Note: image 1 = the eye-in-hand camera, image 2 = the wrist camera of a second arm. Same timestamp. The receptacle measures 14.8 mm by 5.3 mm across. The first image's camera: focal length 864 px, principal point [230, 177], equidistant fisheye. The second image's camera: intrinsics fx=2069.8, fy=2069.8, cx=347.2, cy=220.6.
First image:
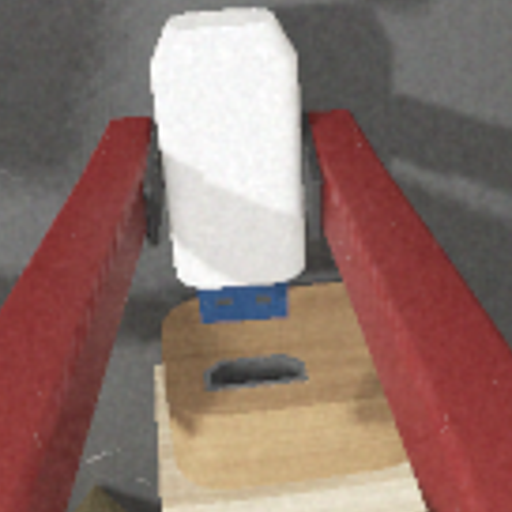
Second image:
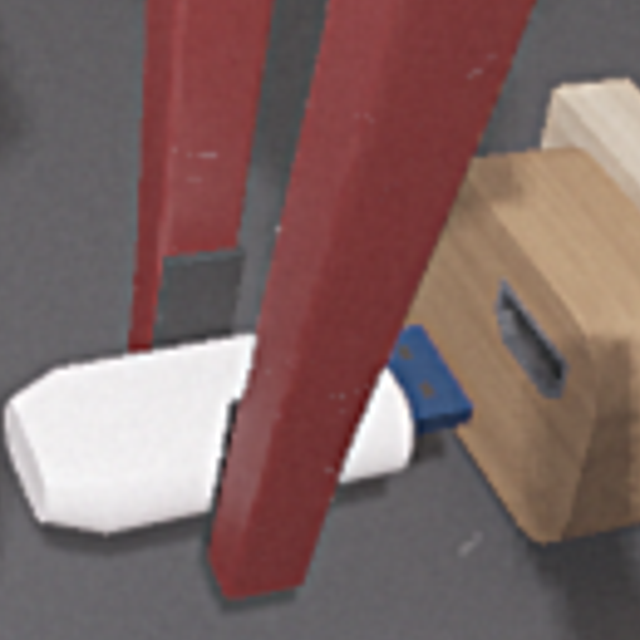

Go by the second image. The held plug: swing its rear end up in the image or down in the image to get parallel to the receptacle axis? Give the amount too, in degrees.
up, 1°
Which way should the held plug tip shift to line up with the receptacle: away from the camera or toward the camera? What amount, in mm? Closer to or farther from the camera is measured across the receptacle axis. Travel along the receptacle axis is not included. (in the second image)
toward, 1 mm
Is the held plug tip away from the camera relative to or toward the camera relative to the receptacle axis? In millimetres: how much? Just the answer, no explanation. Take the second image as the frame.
away, 1 mm
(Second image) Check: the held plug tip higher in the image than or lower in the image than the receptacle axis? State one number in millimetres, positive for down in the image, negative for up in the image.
2
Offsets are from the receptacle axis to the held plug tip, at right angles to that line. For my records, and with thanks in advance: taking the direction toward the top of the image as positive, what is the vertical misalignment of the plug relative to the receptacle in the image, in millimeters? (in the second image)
-2 mm
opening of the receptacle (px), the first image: [254, 371]
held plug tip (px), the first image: [244, 313]
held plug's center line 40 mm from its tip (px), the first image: [225, 84]
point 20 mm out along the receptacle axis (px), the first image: [249, 275]
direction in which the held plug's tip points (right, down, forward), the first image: [0.08, 0.87, 0.48]
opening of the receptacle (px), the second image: [529, 344]
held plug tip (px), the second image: [445, 378]
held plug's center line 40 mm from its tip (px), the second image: [113, 443]
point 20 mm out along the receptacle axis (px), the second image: [373, 371]
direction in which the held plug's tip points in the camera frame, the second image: [0.90, -0.14, 0.41]
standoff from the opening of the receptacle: 11 mm
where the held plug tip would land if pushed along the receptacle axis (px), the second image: [529, 363]
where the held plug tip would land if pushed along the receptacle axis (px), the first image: [247, 364]
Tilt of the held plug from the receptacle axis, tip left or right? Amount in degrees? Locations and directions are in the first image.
right, 1°
